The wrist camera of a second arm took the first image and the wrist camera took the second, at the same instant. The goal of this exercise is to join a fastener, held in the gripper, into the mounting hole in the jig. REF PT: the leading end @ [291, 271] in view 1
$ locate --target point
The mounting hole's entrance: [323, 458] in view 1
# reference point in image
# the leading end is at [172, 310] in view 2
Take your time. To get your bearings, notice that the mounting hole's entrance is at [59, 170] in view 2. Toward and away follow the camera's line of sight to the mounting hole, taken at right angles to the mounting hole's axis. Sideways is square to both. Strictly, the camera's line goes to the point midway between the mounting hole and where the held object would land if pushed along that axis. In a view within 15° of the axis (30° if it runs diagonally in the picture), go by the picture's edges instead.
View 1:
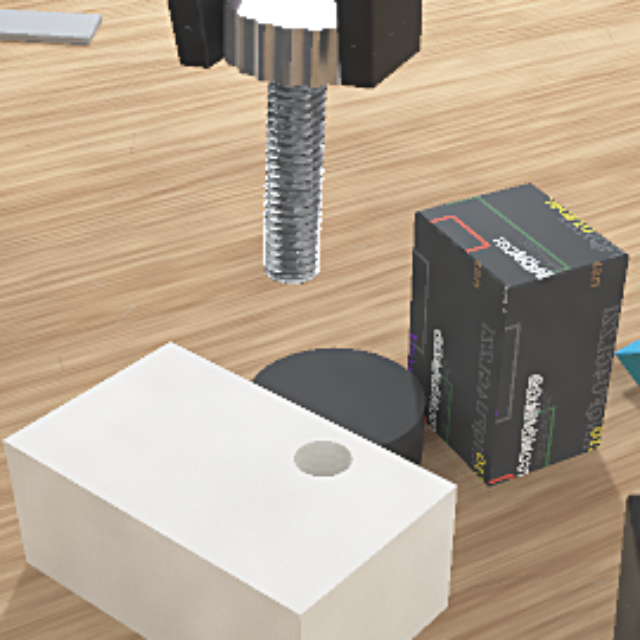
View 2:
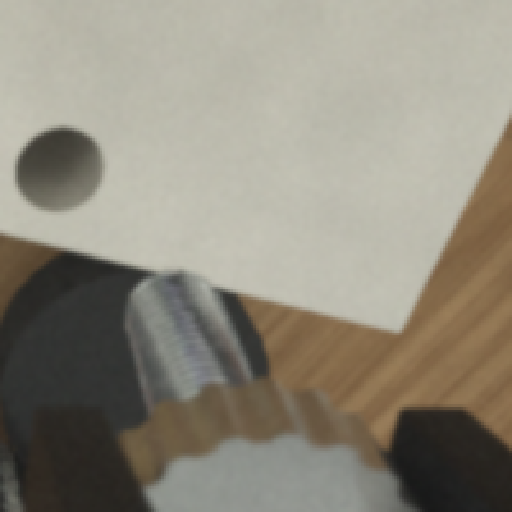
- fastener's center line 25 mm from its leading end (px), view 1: [294, 163]
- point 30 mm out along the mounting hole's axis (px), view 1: [322, 349]
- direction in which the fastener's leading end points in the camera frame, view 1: [-0.09, 0.76, 0.65]
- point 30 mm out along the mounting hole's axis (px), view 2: [84, 238]
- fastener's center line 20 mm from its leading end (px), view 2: [196, 382]
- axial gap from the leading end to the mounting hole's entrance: 44 mm
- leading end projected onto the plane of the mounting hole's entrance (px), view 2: [120, 198]
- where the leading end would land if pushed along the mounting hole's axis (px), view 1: [294, 437]
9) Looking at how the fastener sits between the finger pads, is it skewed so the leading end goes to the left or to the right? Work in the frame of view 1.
left
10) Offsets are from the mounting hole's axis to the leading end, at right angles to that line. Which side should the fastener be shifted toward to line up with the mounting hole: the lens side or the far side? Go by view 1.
the lens side
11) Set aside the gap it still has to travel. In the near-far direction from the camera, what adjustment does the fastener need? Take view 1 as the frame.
Move it nearer the camera.
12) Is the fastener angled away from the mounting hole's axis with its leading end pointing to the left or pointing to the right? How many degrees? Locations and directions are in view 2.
right, 3°
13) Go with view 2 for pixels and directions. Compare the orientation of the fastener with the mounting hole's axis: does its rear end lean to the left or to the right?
left
